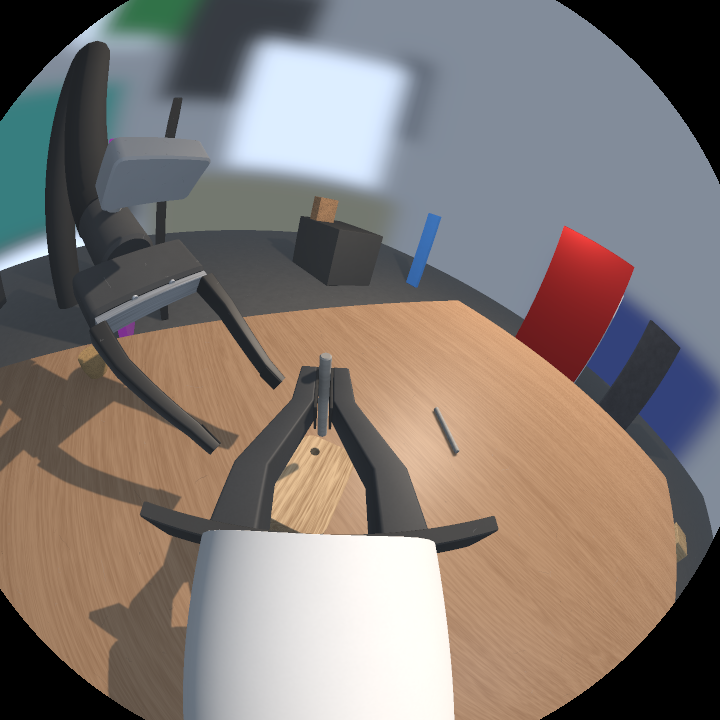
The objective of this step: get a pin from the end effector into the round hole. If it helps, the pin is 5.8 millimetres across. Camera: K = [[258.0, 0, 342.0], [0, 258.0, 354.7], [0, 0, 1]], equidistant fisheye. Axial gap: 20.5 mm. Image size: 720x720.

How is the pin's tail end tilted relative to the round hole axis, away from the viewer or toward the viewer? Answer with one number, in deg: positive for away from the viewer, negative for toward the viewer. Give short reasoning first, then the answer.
If it were straight, the pin would be seen about 39° from end-on
It's seen about 36° from end-on
Its tail end leans 39 - 36 = 3° toward the viewer, so its leading end points away from the viewer
Final answer: -3
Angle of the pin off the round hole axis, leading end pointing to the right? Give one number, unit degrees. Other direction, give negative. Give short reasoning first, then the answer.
Leading end at (322, 433)
50 mm back along its center line: (324, 373)
If it were straight, that would be at (339, 372)
The difference has a component of 13.6 px to the left
At about 2.03 px/mm, that's 13.6 / 2.03 = 6.7 mm
Its tail end leans asin(6.7 / 50) = 8° that way, so its leading end points to the right
Final answer: +8
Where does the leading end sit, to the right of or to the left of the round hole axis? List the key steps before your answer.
Leading end at (322, 433), round hole at (314, 451)
Gap along the axis ≈ 20.5 mm
Pushed straight in, it lands at (317, 451)
Its miss has a component of 2.1 px to the right
Scale that way ≈ 1.47 px/mm
Offset = 2.1 / 1.47 = 1.4 mm
Final answer: right
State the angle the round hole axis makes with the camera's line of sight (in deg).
34
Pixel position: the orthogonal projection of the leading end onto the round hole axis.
(319, 433)
